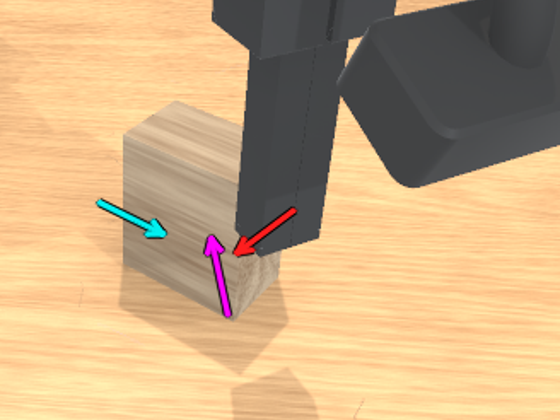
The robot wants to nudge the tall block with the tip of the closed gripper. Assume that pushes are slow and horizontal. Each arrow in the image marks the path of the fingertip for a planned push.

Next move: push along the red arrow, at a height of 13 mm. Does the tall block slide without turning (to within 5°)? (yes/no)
no

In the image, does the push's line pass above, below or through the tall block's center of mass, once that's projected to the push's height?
Below it

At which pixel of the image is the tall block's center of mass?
[203, 208]

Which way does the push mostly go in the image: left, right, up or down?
left

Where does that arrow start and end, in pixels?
From [293, 210] to [237, 252]
